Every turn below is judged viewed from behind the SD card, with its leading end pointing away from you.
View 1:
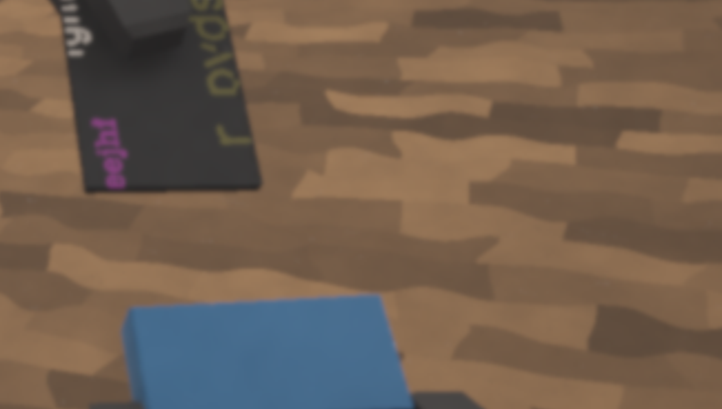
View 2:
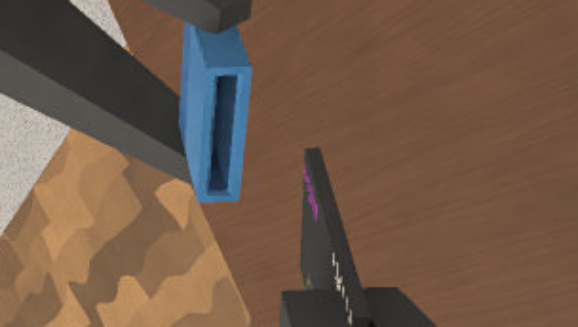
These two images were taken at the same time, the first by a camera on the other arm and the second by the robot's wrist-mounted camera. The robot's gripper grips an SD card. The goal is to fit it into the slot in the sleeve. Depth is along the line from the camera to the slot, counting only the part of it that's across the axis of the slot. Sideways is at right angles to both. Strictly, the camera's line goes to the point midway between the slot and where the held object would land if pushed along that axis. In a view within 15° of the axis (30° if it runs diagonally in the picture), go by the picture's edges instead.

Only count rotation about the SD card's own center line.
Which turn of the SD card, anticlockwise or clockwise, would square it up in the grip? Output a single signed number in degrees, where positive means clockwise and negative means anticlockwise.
4

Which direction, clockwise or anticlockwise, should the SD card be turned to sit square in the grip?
Clockwise
